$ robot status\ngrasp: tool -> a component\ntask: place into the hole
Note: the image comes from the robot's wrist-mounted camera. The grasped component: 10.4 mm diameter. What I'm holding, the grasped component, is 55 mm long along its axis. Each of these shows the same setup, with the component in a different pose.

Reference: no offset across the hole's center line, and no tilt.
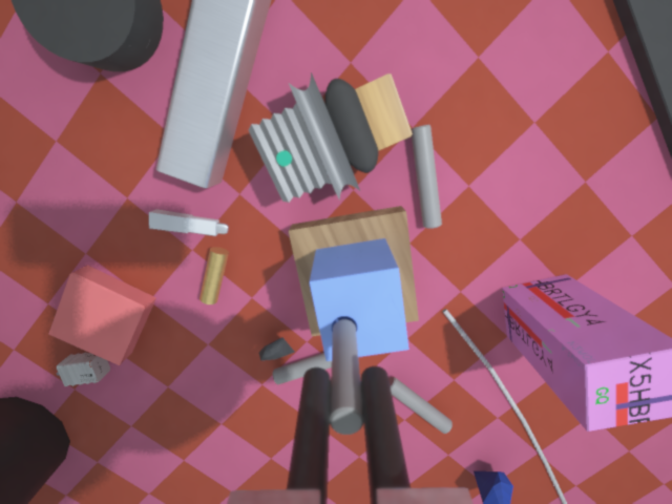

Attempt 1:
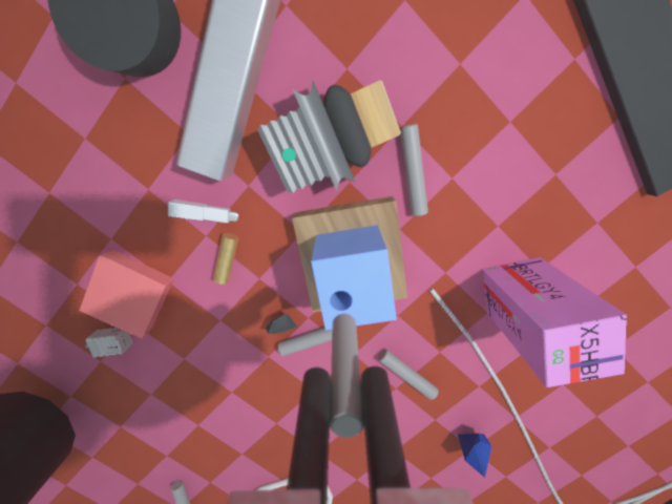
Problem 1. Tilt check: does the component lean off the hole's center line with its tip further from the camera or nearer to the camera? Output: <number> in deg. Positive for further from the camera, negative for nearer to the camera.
-4

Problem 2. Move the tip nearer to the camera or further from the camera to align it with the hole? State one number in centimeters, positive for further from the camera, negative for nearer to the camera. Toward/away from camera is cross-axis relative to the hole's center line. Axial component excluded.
0.48

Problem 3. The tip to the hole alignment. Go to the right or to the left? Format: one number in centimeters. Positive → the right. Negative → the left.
-0.12

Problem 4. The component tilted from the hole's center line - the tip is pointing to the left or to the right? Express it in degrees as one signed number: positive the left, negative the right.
0

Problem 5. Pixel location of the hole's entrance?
[341, 300]

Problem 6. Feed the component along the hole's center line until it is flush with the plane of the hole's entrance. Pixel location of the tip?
[343, 292]

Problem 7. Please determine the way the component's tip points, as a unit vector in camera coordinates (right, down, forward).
[0.01, -0.40, 0.92]

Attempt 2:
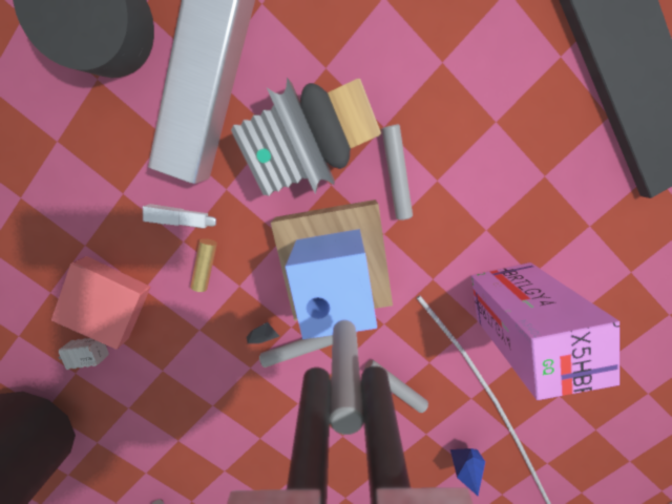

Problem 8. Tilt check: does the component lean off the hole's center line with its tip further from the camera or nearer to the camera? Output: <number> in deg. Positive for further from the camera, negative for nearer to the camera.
0

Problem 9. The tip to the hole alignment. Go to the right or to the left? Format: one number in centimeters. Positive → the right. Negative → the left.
-1.28

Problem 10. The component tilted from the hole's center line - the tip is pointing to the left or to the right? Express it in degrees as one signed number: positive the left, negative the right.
0

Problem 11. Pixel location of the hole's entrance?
[318, 308]

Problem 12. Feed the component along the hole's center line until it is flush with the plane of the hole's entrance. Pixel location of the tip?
[343, 309]

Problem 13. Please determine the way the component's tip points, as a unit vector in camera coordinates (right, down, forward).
[0.01, -0.31, 0.95]

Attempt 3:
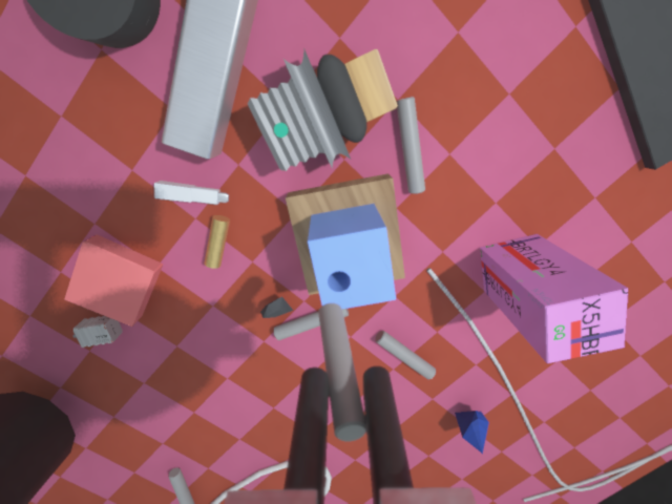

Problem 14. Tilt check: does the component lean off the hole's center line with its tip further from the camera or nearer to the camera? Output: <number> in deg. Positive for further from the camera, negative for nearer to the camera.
-12

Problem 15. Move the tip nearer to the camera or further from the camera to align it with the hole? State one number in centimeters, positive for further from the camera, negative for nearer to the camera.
0.09

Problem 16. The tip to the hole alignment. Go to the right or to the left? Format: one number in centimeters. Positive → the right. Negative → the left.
0.49

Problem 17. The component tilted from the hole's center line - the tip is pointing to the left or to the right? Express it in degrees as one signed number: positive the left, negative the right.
6

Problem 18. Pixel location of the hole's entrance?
[339, 281]

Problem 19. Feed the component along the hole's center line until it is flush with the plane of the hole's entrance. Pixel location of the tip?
[329, 280]

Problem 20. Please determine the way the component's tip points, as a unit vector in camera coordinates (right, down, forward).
[-0.13, -0.55, 0.82]

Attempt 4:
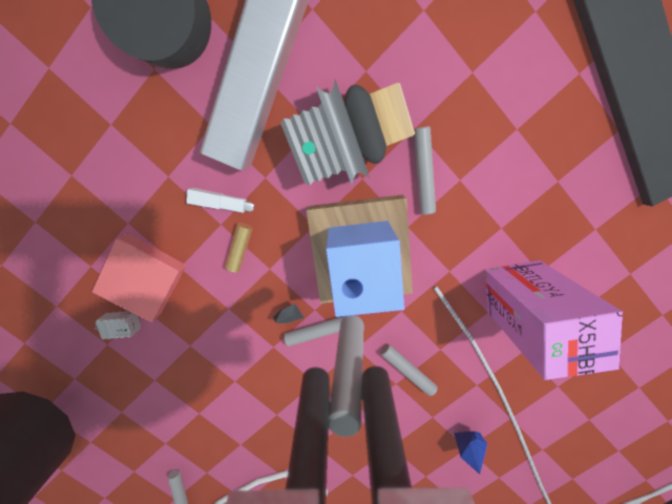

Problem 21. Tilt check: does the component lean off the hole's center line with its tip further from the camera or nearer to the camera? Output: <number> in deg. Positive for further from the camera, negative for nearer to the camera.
-4

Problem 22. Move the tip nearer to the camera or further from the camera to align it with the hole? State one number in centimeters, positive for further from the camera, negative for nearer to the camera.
0.05

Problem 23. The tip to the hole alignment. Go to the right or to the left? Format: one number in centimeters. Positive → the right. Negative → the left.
0.16

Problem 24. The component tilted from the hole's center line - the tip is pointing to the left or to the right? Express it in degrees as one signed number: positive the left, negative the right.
-5

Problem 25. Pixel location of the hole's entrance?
[352, 288]

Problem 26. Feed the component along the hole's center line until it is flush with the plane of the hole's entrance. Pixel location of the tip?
[349, 287]

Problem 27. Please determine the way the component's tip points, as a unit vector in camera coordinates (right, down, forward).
[0.08, -0.37, 0.92]

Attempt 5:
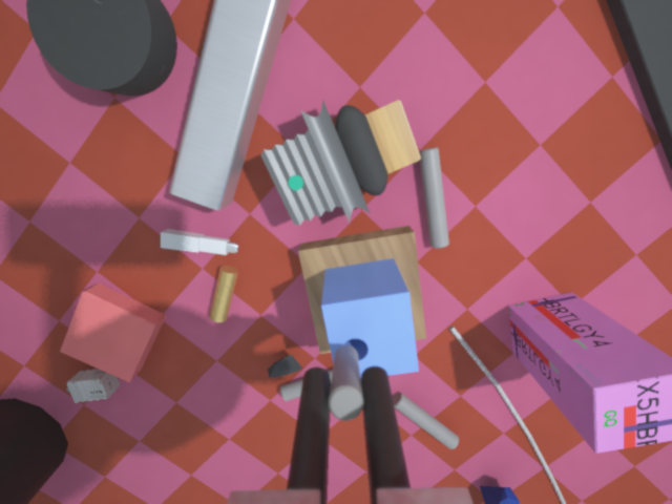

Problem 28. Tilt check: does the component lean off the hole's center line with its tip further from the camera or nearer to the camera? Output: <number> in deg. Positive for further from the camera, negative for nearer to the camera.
19

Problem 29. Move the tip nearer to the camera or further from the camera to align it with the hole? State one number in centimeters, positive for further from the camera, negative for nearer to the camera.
-0.11

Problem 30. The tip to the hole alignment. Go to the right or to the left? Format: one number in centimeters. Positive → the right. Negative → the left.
0.42

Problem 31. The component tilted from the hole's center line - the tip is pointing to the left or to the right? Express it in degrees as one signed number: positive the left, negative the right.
0

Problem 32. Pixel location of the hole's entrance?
[355, 349]

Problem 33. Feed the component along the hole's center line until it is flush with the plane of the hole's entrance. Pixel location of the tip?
[346, 352]

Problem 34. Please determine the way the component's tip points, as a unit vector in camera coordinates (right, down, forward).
[0.03, 0.03, 1.00]
